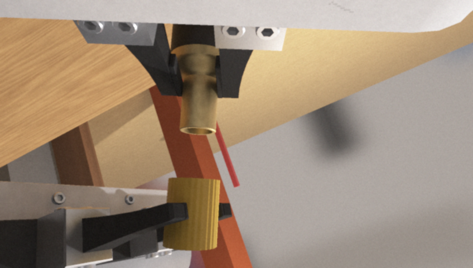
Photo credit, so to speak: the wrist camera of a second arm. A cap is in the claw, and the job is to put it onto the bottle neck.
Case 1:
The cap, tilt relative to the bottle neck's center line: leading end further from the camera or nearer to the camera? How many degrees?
0 degrees

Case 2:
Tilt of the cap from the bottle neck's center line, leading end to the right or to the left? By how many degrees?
0 degrees

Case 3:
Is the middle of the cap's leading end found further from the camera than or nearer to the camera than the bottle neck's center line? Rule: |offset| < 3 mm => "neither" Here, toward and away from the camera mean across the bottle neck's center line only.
neither

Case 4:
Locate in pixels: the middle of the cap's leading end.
(194, 179)

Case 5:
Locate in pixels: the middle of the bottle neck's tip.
(197, 131)

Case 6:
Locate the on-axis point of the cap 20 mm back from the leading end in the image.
(190, 239)

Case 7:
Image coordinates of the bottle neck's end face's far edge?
(197, 134)

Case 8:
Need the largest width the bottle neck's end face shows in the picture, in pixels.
36 px

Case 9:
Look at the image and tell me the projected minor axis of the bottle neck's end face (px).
7 px

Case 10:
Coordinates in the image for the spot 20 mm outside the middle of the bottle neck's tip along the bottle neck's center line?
(193, 187)

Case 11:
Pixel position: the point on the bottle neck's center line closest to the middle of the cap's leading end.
(194, 179)
